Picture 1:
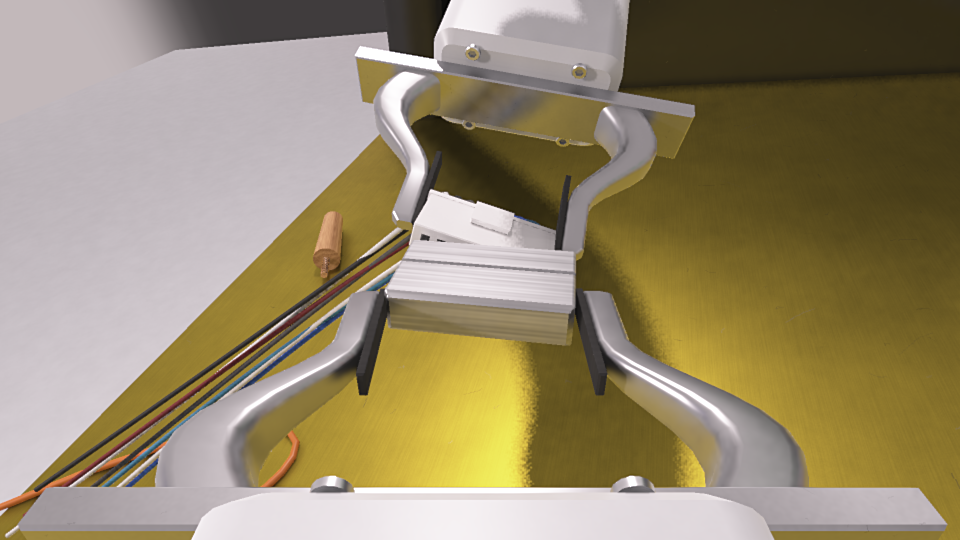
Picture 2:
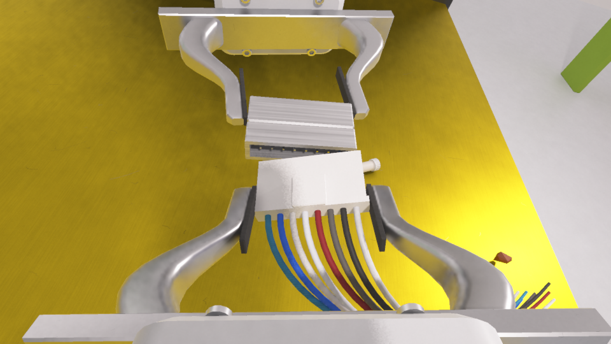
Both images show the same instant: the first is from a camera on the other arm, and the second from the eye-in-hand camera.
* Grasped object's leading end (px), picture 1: [479, 257]
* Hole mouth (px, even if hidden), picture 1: [492, 264]
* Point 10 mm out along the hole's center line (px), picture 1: [497, 245]
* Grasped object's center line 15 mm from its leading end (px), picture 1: [488, 230]
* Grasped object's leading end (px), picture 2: [310, 160]
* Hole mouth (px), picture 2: [300, 153]
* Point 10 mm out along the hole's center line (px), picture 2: [300, 176]
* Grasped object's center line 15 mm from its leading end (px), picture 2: [310, 196]
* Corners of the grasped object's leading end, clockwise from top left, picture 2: [258, 160], [360, 149], [361, 160], [263, 171]
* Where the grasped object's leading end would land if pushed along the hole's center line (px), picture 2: [310, 154]
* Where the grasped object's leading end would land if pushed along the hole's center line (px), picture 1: [478, 262]
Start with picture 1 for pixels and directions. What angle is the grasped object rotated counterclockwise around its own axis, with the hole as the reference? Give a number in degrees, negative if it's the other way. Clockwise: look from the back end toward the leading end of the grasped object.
16
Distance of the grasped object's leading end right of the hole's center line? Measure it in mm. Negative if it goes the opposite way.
-3.4
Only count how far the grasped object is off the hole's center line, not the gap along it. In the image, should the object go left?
No
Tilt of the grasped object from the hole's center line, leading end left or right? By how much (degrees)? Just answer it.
0°
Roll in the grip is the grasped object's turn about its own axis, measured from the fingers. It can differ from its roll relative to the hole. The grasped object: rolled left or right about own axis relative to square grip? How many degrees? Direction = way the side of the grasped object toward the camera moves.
8° right
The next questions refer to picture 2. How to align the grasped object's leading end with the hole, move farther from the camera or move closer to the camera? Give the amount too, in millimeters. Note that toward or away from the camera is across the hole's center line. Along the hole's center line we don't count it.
0.4 mm closer
